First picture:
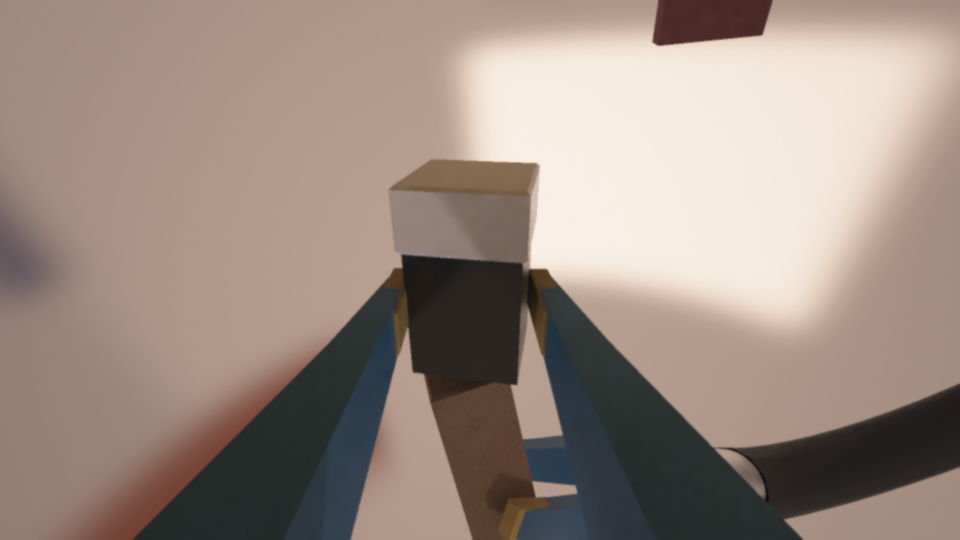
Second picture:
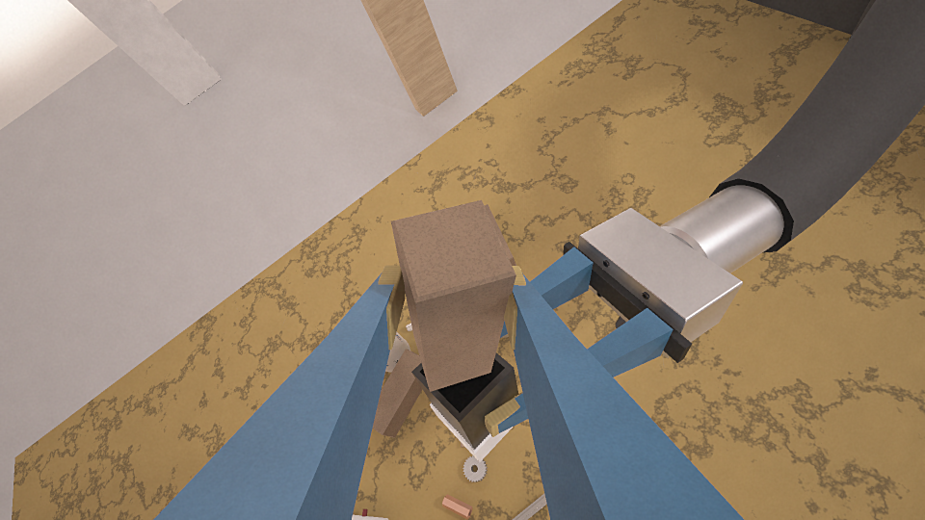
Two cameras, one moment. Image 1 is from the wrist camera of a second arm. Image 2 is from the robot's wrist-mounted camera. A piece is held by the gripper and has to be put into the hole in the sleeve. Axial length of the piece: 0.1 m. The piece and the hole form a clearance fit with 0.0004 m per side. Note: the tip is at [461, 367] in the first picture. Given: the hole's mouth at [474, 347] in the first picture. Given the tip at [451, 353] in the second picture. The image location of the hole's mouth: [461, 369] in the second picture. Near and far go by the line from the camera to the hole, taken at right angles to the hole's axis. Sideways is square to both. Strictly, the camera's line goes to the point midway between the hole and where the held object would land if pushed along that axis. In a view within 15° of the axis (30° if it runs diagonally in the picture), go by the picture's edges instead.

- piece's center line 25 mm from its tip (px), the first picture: [474, 414]
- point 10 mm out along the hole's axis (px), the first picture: [474, 366]
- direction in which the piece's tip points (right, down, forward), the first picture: [-0.21, -0.91, -0.35]
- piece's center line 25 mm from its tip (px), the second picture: [451, 335]
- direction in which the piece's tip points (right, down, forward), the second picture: [-0.02, 0.52, 0.85]
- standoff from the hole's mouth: 11.0 mm
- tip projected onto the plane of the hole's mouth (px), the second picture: [455, 362]
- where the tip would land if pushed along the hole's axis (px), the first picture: [460, 346]
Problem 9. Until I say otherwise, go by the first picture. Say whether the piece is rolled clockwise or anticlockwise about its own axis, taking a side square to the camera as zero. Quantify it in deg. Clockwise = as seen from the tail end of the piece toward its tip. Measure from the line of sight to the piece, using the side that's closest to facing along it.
3 degrees clockwise
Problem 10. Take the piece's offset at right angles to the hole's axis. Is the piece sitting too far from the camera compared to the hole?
Yes
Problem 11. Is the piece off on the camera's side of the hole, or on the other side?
the other side
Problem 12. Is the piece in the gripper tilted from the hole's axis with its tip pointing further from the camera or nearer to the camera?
further
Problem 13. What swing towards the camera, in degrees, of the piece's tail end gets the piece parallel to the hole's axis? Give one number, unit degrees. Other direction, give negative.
-7
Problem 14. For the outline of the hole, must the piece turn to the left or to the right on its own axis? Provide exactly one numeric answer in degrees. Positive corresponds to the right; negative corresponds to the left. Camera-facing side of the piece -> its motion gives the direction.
-25
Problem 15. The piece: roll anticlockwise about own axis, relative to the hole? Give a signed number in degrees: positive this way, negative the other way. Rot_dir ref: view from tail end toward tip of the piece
-25
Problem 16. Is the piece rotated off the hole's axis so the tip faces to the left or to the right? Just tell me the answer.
left
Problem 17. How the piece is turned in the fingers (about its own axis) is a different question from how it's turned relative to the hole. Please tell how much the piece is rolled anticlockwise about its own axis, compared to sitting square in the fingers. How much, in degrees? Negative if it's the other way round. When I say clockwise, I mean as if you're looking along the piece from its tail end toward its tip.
+18
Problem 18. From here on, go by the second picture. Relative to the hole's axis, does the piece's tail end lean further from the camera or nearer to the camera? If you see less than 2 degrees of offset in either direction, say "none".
nearer
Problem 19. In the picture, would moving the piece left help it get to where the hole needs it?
No
